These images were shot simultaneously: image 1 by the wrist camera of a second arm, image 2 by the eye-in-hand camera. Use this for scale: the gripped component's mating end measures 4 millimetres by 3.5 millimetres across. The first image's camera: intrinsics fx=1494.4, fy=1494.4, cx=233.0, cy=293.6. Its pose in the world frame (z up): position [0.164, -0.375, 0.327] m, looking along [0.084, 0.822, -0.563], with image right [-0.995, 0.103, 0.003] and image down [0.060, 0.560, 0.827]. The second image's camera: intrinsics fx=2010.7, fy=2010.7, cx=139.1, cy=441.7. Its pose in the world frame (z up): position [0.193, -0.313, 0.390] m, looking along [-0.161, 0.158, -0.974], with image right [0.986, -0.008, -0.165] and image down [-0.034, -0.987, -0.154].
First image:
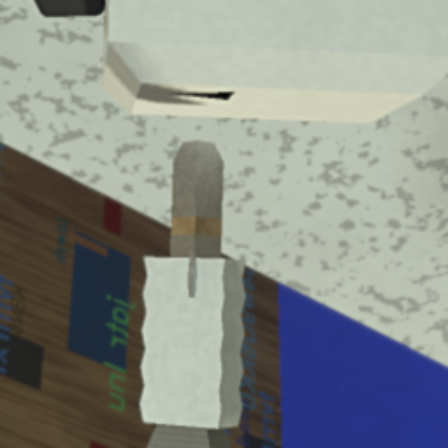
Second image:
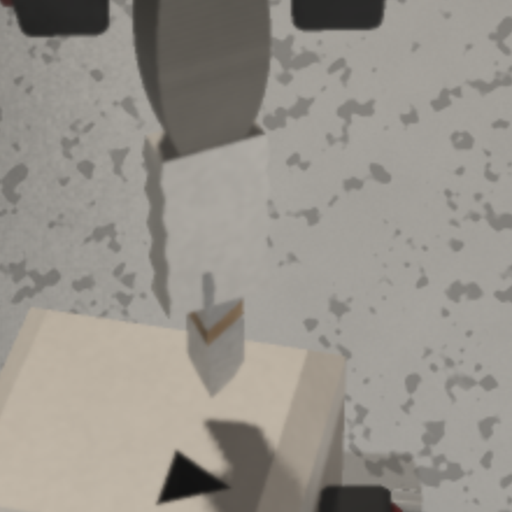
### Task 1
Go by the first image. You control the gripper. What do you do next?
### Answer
Turn the gripped component 37° clockwise, as seen from its tail end. Move the gripped component 0.8 mm right and 6.8 mm towards the camera. Then slide it straight in.
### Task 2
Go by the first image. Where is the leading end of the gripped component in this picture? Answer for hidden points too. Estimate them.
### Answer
(198, 141)
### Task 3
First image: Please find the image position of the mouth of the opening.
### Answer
(210, 95)
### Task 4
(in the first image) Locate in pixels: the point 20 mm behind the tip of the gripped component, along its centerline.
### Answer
(191, 398)
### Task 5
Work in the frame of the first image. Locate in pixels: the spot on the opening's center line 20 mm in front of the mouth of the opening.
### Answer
(202, 368)
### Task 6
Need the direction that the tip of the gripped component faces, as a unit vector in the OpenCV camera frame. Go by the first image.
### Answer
[0.03, -1.00, -0.01]
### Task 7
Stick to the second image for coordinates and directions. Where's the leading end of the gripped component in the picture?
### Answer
(214, 384)
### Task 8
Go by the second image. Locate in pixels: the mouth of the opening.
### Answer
(187, 480)
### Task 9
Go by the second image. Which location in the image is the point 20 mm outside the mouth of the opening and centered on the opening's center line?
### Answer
(176, 262)
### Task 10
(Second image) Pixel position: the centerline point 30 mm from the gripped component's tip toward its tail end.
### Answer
(201, 26)
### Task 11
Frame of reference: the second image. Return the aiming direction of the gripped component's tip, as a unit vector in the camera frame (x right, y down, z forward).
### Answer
[0.05, 0.69, 0.73]
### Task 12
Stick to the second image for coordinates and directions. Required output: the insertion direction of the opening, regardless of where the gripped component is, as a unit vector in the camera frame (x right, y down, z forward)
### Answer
[0.05, 0.69, 0.73]
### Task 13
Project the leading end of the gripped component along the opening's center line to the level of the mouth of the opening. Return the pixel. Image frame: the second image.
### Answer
(215, 412)
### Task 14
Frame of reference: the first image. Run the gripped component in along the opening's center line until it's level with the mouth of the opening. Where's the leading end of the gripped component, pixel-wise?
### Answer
(199, 105)
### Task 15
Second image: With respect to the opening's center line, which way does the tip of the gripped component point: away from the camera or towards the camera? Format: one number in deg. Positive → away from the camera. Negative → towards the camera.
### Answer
0
